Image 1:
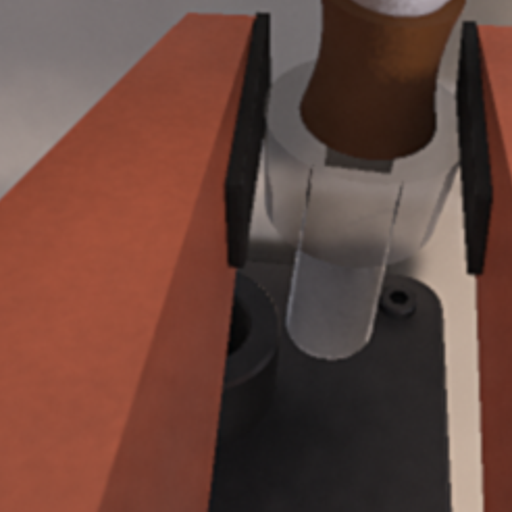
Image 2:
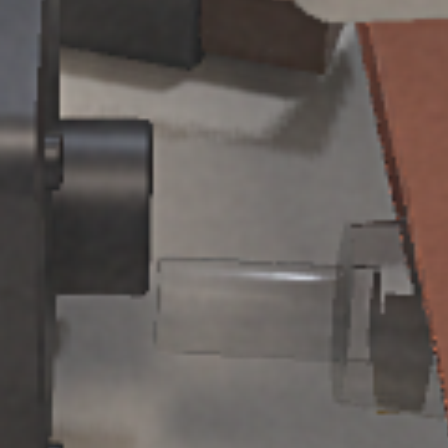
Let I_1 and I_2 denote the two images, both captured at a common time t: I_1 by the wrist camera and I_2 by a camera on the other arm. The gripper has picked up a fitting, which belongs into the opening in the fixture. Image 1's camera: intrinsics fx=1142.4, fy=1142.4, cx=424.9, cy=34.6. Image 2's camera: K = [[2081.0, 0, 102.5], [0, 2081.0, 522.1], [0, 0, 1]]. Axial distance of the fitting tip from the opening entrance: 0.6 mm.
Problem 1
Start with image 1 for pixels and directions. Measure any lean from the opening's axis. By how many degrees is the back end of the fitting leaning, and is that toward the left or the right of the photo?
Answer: 1.7°, toward the right.

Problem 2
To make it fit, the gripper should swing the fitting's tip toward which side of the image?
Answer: Right

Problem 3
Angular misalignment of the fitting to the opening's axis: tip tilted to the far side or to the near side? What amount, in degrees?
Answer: near side, 0.9°

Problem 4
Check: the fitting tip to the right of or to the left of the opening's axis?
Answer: right
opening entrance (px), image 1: (199, 323)
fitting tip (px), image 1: (328, 326)
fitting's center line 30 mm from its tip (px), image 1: (373, 88)
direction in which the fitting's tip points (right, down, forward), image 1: [-0.18, 0.83, 0.53]
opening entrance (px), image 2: (150, 208)
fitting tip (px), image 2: (157, 304)
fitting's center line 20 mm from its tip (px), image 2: (380, 315)
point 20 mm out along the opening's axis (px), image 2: (363, 211)
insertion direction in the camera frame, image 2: [-1.00, -0.02, 0.00]
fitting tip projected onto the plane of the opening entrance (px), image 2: (150, 303)
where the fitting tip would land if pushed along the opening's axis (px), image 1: (327, 331)

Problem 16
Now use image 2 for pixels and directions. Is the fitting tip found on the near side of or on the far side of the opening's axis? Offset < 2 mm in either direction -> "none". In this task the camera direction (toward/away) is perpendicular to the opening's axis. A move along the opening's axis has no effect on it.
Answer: near side

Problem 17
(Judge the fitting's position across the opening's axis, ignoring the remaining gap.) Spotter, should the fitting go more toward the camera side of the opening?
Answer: No
